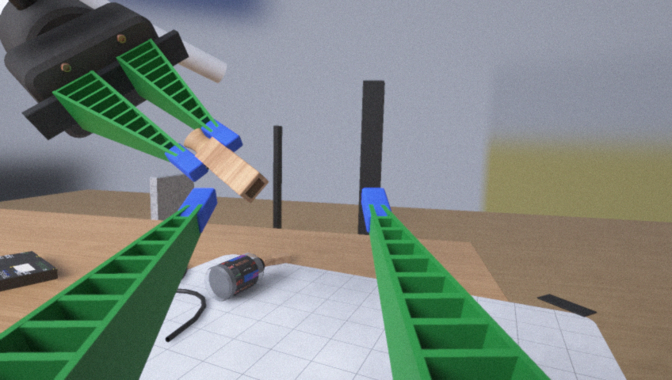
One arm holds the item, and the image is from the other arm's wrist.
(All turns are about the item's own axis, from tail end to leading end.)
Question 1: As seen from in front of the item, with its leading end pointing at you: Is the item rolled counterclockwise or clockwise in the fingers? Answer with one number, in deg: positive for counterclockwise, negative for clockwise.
+17

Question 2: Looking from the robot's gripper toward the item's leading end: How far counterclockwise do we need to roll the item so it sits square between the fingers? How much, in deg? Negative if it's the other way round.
+17
